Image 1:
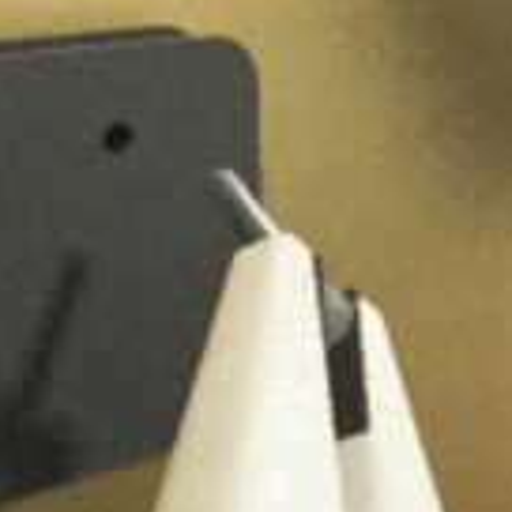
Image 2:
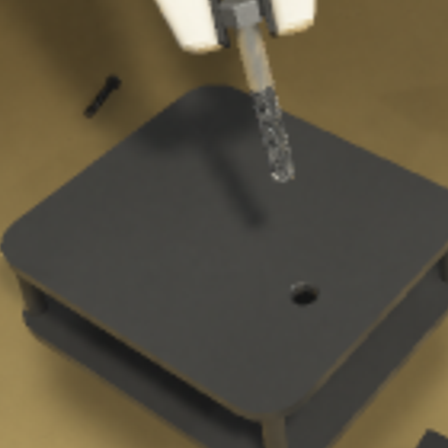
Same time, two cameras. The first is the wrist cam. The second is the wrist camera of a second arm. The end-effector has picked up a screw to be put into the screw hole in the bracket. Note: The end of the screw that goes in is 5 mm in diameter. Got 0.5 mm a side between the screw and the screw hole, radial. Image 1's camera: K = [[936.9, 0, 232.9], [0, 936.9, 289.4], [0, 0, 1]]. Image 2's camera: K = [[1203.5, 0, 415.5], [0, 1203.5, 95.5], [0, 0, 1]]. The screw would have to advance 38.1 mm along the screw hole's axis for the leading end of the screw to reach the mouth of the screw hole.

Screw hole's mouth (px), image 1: (118, 140)
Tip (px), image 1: (219, 181)
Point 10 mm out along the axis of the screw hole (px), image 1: (138, 149)
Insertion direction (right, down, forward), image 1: [-0.48, -0.31, 0.82]
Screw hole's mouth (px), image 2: (303, 293)
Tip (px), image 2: (283, 175)
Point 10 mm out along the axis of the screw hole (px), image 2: (300, 263)
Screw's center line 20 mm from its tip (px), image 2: (262, 88)
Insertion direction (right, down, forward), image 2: [0.01, 0.77, 0.63]
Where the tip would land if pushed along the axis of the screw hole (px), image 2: (297, 299)
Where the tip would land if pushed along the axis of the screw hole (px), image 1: (128, 138)
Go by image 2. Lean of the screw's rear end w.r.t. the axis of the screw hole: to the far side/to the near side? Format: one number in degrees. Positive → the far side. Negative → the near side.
+16
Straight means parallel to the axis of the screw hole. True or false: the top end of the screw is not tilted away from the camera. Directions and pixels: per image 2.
False
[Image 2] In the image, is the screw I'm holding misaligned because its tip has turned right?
Yes
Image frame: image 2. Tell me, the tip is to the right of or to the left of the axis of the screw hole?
Left
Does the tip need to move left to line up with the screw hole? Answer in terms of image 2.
No
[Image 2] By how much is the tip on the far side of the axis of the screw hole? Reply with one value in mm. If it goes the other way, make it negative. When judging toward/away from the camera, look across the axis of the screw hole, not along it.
-1.6
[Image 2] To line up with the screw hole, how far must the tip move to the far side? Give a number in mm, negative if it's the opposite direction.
+1.6
